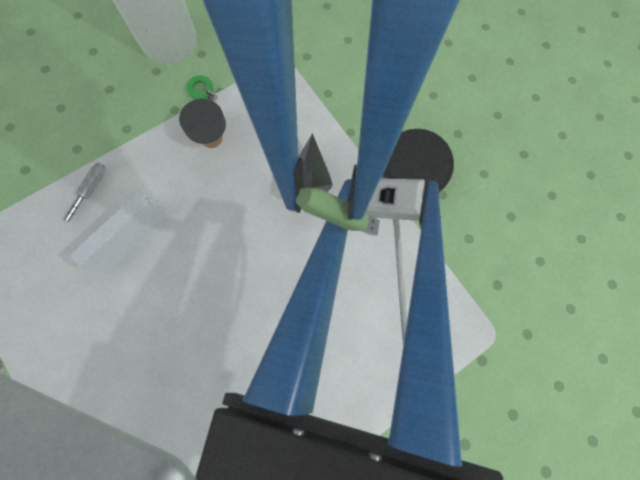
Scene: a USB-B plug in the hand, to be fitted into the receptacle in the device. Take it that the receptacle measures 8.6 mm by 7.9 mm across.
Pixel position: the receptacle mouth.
(387, 195)

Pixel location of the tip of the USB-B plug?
(373, 227)

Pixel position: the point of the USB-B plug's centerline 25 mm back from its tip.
(342, 213)

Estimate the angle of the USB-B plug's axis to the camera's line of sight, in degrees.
39

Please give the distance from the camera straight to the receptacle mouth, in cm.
19.5 cm

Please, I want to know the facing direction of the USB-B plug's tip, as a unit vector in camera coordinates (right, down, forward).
[0.67, 0.24, 0.70]

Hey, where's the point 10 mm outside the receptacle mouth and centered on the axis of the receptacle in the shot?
(383, 189)

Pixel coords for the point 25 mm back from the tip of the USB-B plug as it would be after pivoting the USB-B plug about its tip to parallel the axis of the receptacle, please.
(360, 215)

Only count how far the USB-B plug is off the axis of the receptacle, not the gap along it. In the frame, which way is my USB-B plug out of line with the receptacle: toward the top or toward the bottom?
bottom

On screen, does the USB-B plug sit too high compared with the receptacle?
No

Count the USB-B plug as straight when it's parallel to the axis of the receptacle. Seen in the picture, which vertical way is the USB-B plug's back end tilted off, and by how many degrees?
Up, 5°

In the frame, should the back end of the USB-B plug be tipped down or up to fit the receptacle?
down

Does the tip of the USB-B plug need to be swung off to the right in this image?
No.
